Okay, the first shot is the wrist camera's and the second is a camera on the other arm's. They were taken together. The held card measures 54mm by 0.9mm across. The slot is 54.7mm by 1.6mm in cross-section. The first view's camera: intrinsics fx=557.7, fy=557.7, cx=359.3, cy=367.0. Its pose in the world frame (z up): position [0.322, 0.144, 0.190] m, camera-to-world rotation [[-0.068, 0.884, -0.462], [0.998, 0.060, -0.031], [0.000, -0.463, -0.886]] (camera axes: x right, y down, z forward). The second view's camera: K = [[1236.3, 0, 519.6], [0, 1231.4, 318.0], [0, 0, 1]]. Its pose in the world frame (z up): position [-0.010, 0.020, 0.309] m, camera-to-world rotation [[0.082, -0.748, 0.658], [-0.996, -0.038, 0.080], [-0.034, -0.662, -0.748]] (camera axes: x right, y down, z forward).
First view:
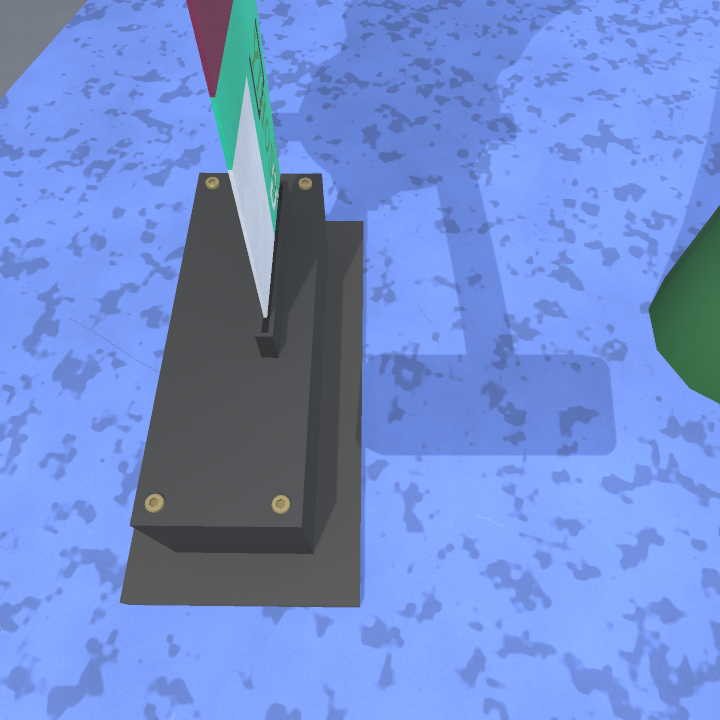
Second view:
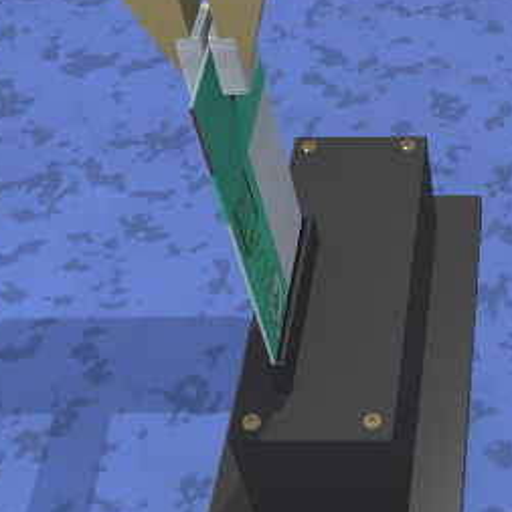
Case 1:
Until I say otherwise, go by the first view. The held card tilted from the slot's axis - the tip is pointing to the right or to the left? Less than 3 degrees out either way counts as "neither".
neither
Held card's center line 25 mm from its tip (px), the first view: [261, 175]
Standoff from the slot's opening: 1.6 mm
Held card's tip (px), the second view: [287, 288]
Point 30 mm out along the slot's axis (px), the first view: [255, 174]
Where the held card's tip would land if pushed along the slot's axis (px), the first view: [273, 244]

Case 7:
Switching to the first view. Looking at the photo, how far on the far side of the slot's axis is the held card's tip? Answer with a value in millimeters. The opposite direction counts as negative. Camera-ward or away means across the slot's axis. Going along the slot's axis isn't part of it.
2.7
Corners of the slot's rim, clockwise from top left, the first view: [276, 186], [281, 186], [267, 329], [261, 329]
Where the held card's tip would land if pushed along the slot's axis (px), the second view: [288, 292]
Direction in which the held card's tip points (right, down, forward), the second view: [0.05, 0.65, 0.75]
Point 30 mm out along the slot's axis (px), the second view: [270, 206]
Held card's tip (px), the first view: [272, 241]
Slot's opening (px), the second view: [290, 284]
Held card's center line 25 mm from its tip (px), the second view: [269, 223]
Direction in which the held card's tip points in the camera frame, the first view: [-0.02, 0.47, 0.88]

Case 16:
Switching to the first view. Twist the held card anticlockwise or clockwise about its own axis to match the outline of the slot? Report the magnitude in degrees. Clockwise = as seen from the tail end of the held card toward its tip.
1 degree clockwise
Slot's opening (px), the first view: [272, 252]

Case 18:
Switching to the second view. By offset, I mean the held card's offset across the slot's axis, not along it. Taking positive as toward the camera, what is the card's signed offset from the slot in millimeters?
+2.7 mm
